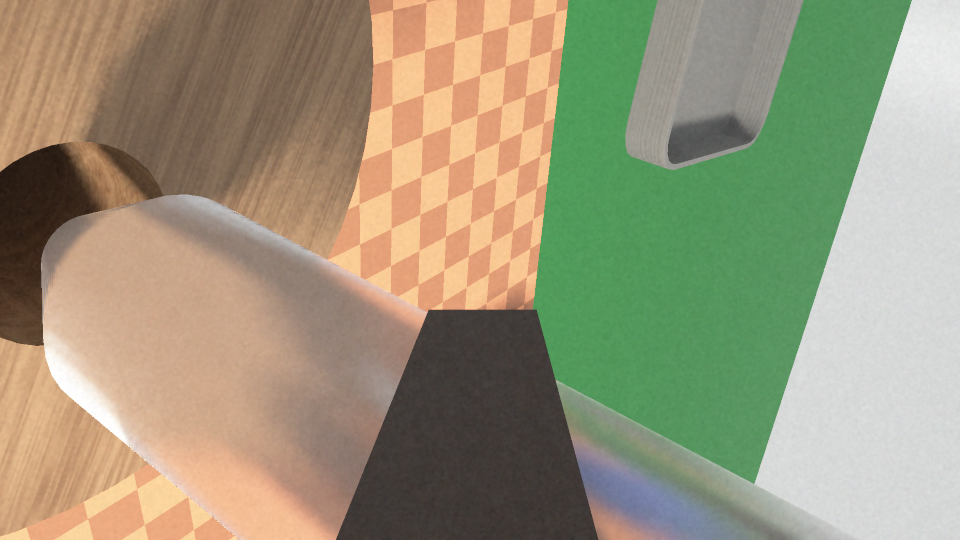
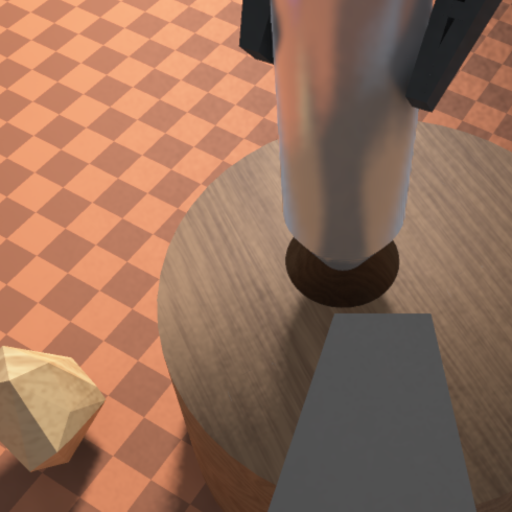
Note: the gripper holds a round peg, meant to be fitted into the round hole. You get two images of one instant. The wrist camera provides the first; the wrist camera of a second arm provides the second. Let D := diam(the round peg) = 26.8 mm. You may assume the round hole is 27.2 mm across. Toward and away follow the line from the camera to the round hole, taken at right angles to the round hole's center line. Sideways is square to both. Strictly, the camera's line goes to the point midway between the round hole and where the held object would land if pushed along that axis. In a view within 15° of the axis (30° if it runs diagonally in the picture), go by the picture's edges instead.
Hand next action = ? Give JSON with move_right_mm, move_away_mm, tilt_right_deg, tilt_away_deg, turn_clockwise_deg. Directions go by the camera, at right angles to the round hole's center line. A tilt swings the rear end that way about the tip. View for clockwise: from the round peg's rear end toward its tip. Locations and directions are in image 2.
{"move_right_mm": 0.0, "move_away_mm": 0.0, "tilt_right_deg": 0, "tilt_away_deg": 0, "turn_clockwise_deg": 0}
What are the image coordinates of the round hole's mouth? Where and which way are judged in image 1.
[71, 246]
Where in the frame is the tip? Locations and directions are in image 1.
[85, 255]
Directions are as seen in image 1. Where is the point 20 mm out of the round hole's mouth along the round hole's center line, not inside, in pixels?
[165, 309]
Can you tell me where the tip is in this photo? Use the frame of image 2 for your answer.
[342, 251]
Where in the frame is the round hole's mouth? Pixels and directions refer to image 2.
[342, 259]
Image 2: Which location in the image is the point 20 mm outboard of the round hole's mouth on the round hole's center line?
[344, 205]
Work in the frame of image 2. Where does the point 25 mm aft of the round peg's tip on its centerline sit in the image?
[345, 181]
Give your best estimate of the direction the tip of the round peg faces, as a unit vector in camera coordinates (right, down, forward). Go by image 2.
[-0.06, 0.63, 0.78]
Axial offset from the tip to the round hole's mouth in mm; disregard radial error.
3 mm
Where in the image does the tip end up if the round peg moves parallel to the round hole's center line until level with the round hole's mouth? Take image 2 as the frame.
[342, 259]
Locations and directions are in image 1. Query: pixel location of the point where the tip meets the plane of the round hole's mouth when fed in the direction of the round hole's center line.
[71, 246]
